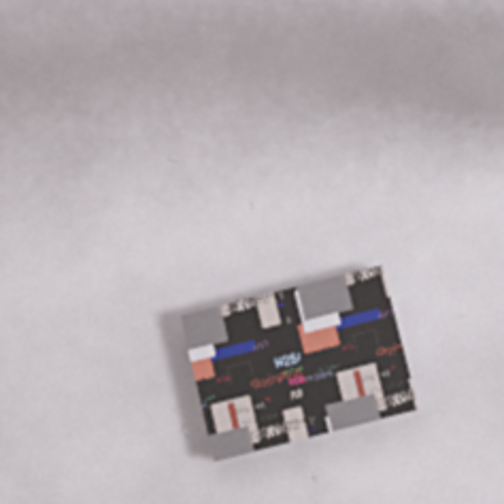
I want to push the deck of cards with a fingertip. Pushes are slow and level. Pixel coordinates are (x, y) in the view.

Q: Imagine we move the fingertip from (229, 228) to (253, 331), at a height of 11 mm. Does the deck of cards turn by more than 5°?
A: Yes
